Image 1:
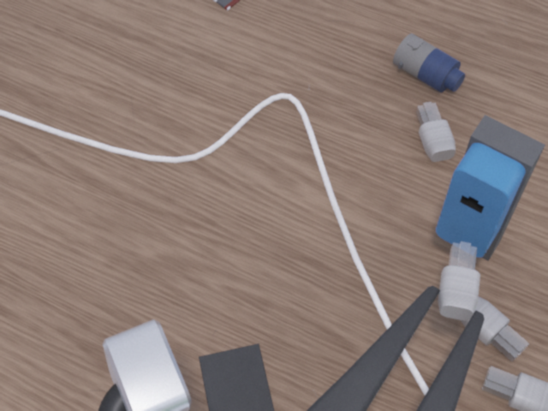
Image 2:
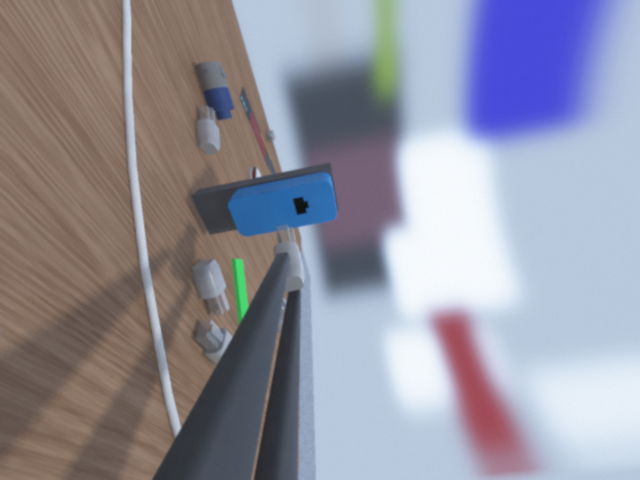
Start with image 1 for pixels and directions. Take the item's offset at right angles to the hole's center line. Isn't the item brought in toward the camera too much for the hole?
No

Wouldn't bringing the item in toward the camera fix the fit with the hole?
Yes

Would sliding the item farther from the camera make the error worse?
Yes

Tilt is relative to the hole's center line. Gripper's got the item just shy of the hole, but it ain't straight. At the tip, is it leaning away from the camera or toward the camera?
Away

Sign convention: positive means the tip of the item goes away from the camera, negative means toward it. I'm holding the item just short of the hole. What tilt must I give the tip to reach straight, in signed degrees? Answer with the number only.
-8

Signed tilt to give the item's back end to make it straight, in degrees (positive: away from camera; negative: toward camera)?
+8°

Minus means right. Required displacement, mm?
8 mm

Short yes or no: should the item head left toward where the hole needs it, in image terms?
Yes

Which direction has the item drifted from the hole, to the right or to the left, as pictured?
It has drifted to the right.

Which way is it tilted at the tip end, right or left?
left

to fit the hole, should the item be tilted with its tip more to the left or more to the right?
right

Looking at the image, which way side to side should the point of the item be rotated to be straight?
Right
